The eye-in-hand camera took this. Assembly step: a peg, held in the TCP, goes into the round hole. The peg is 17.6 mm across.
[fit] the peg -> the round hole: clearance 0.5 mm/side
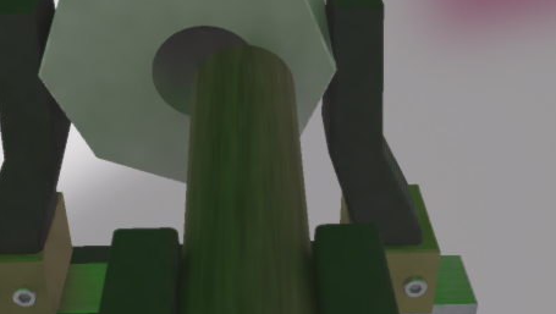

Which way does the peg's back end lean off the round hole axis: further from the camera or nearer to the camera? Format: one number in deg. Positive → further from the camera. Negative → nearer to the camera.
0.0

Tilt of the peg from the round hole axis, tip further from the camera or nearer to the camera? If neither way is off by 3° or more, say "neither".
neither

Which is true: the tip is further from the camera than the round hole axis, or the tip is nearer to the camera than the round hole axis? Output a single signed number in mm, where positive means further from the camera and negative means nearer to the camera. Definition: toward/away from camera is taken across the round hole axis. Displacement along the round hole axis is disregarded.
2

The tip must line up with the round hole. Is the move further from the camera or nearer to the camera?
Nearer

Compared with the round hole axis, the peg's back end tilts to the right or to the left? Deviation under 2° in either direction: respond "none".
none

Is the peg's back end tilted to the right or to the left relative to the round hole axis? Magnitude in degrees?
0.0°

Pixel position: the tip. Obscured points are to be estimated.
(243, 83)

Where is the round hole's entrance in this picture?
(206, 74)

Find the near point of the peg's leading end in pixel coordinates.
(244, 48)

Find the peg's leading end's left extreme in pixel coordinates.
(203, 83)

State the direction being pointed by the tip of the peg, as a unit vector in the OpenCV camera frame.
[-0.03, -0.68, 0.73]

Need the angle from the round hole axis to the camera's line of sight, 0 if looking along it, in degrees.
32.7

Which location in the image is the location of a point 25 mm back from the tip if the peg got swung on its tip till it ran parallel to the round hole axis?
(245, 175)
